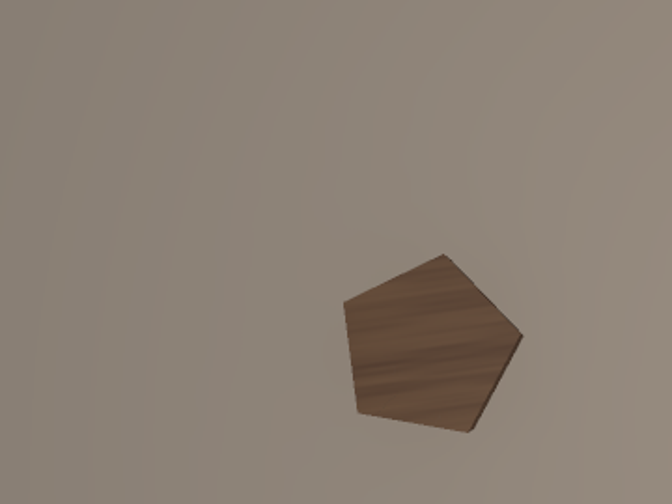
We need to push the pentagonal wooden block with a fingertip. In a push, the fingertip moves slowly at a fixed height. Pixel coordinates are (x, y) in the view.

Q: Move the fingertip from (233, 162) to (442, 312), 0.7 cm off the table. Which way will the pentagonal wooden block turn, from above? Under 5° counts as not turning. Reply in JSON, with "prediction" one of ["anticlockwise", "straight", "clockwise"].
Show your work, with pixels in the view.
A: In the view, it goes mostly right.
The center of mass is at (431, 347).
The push's line passes above the center of mass.
Pushing right, above the center of mass, turns it clockwise.
Answer: {"prediction": "clockwise"}
